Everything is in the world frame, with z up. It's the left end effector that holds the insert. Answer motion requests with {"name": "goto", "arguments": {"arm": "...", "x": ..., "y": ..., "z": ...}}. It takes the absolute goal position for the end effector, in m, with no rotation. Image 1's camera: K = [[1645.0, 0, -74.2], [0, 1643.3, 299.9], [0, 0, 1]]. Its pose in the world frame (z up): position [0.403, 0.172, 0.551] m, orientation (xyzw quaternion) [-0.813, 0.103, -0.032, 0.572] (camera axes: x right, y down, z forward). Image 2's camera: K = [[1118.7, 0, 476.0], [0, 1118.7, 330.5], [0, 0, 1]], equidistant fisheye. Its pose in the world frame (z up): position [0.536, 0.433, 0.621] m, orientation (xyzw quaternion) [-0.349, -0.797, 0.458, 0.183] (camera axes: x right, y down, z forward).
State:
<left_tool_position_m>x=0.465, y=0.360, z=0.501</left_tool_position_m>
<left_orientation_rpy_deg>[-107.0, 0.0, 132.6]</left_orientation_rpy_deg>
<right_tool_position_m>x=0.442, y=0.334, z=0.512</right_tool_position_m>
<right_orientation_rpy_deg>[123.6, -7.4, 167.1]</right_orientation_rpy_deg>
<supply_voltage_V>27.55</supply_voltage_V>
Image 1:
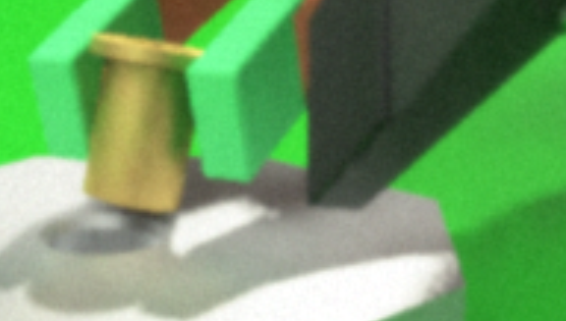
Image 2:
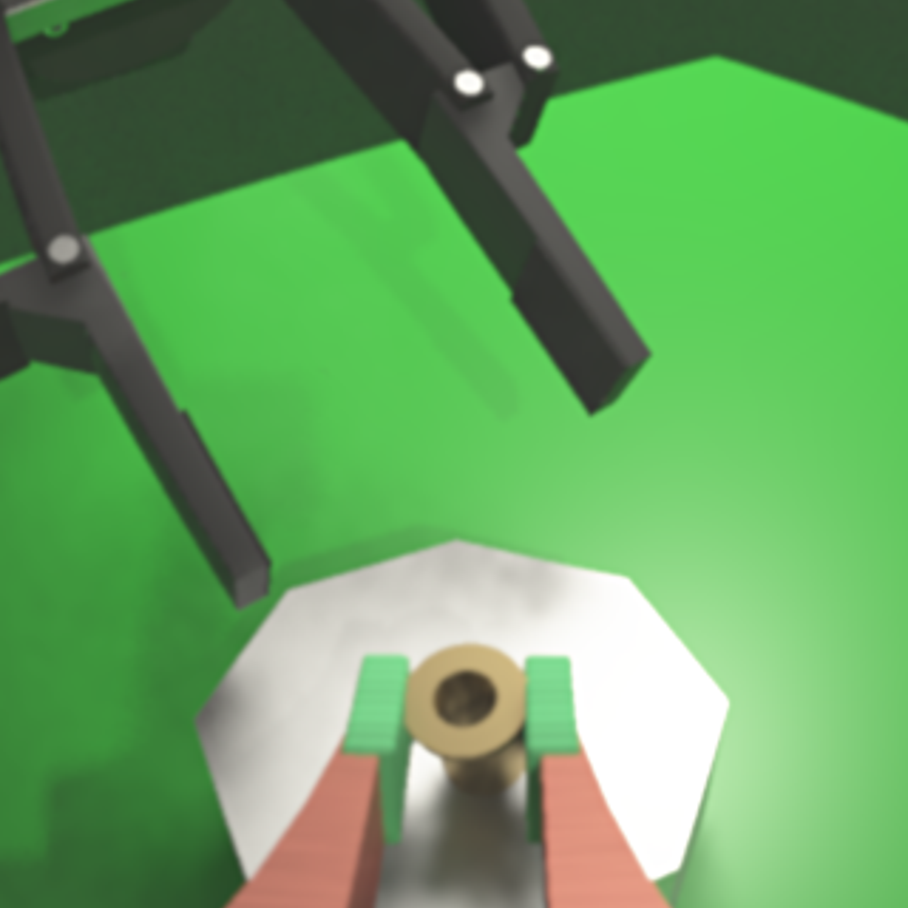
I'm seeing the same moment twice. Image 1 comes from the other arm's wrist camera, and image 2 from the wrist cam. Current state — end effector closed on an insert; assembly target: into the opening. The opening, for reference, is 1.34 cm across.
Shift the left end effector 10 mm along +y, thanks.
{"name": "goto", "arguments": {"arm": "left", "x": 0.465, "y": 0.370, "z": 0.501}}

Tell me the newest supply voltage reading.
27.55 V

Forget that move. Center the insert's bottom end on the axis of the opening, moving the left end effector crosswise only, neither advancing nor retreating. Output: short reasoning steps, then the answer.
Now at x=0.465, y=0.360, z=0.501
Move by x=-0.005, y=-0.006, z=0.000
x: 0.465 - 0.005 = 0.460
y: 0.360 - 0.006 = 0.354
z: 0.501 + 0.000 = 0.501
Answer: {"name": "goto", "arguments": {"arm": "left", "x": 0.460, "y": 0.354, "z": 0.501}}
